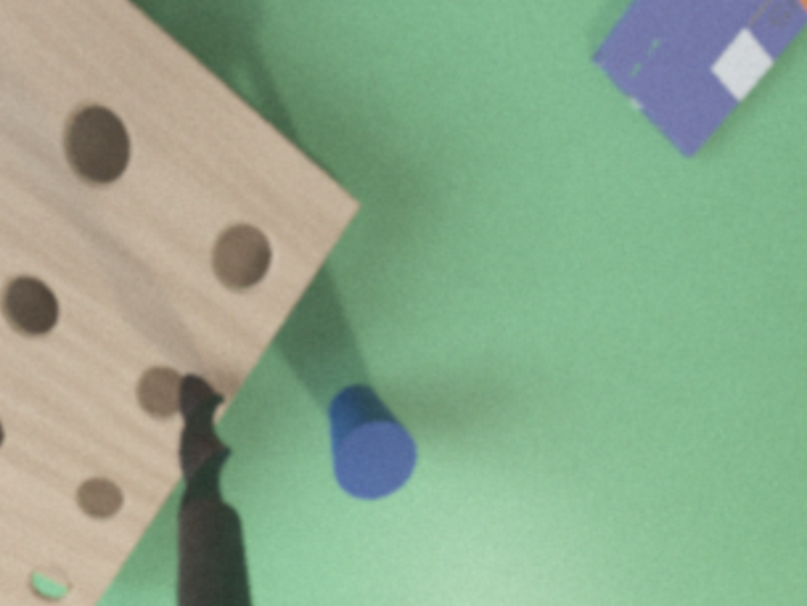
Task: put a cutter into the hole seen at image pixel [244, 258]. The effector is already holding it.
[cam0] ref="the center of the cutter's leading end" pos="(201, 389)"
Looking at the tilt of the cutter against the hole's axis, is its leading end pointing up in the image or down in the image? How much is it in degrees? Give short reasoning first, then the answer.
Leading end at (201, 389)
50 mm back along its center line: (206, 478)
If it were straight, that would be at (193, 474)
The difference has a component of 4.1 px down in the image
At about 4.41 px/mm, that's 4.1 / 4.41 = 0.9 mm
Its rear end leans asin(0.9 / 50) = 1° that way, so its leading end points up in the image
So: 1° up
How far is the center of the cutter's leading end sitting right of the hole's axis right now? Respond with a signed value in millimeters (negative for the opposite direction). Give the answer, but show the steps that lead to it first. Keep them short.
Leading end at (201, 389), hole at (244, 258)
Gap along the axis ≈ 4.1 mm
Pushed straight in, it lands at (201, 384)
Its miss has a component of 43.0 px left
Scale that way ≈ 3.87 px/mm
Offset = 43.0 / 3.87 = 11.1 mm
So: -11.1
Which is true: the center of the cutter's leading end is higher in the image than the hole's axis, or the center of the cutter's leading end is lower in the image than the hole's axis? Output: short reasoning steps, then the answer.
Leading end at (201, 389), hole at (244, 258)
Gap along the axis ≈ 4.1 mm
Pushed straight in, it lands at (201, 384)
Its miss has a component of 126.1 px down in the image
Scale that way ≈ 4.19 px/mm
Offset = 126.1 / 4.19 = 30.1 mm
So: lower
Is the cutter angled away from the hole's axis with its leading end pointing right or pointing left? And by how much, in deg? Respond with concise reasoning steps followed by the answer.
Leading end at (201, 389)
50 mm back along its center line: (206, 478)
If it were straight, that would be at (193, 474)
The difference has a component of 13.0 px right
At about 4.75 px/mm, that's 13.0 / 4.75 = 2.7 mm
Its rear end leans asin(2.7 / 50) = 3° that way, so its leading end points left
So: 3° left
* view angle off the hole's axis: 10°
